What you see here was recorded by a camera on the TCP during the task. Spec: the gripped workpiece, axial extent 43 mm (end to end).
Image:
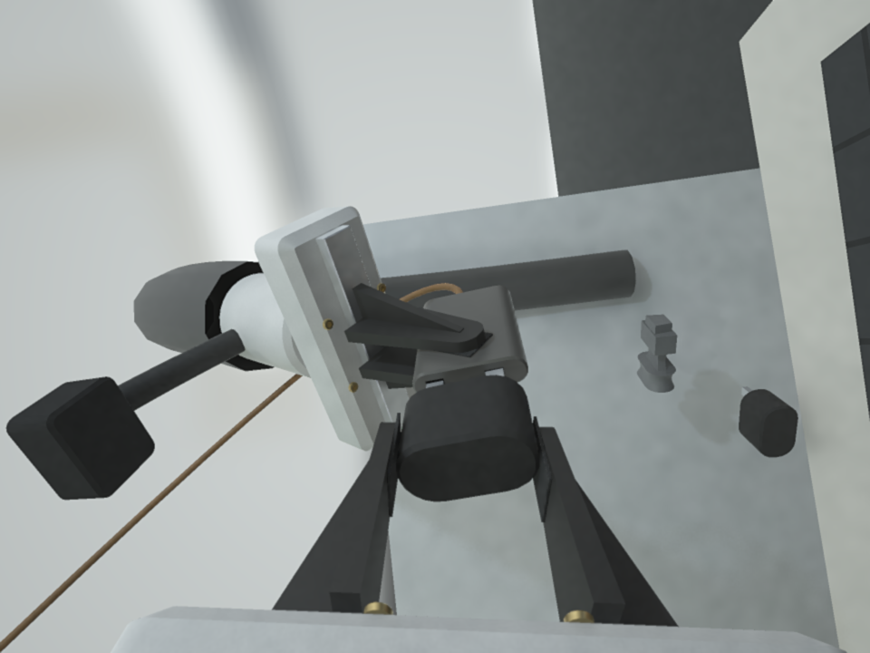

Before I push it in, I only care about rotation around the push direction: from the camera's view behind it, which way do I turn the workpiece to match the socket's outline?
Clockwise
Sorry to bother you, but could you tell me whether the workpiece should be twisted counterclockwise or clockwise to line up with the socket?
Clockwise
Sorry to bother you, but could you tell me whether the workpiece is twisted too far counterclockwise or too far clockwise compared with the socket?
Counterclockwise
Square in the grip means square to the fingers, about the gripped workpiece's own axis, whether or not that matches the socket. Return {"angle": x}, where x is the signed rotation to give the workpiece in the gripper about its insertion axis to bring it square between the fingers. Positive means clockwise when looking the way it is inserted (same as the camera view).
{"angle": 17}
